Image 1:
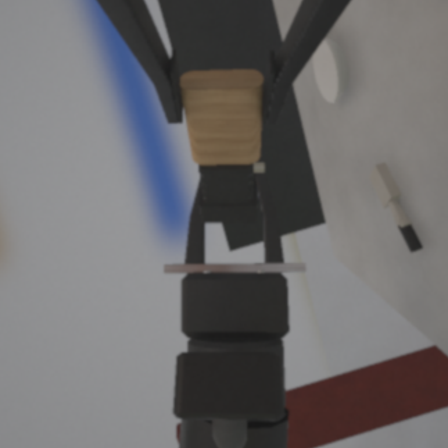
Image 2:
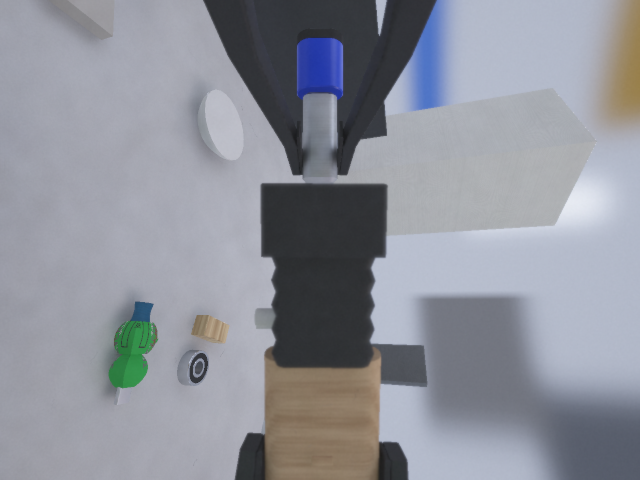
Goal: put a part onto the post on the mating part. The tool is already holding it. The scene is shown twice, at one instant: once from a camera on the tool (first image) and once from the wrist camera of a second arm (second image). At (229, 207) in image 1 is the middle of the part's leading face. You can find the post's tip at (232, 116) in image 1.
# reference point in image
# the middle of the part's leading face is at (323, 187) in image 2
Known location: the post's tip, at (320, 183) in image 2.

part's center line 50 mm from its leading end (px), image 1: (225, 146)
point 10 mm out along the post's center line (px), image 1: (231, 106)
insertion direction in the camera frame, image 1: [0.06, 0.47, 0.88]
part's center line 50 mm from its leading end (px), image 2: (322, 374)
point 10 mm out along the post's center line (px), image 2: (320, 201)
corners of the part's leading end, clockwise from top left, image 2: (259, 182), (389, 183), (372, 191), (273, 191)
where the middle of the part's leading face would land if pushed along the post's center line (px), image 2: (323, 115)
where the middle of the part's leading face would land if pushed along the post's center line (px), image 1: (230, 221)
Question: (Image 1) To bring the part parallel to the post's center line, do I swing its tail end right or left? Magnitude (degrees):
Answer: left, 0.7 degrees
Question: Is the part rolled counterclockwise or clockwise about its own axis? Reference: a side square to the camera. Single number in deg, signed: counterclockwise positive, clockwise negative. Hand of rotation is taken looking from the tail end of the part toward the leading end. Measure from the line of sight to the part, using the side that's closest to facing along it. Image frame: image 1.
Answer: -3.4
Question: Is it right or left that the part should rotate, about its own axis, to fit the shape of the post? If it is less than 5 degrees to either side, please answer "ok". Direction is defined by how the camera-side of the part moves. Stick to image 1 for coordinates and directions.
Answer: ok
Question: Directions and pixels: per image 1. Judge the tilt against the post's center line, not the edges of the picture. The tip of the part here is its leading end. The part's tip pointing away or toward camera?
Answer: toward
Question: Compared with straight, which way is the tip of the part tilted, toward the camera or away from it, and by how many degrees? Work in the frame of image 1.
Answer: Toward the camera, 5.9°
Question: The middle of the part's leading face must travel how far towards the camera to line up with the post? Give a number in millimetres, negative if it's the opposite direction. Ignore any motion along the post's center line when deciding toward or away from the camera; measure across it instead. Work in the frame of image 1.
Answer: -79
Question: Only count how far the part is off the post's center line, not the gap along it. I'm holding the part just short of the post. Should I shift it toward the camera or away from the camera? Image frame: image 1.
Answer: I should shift it away from the camera.
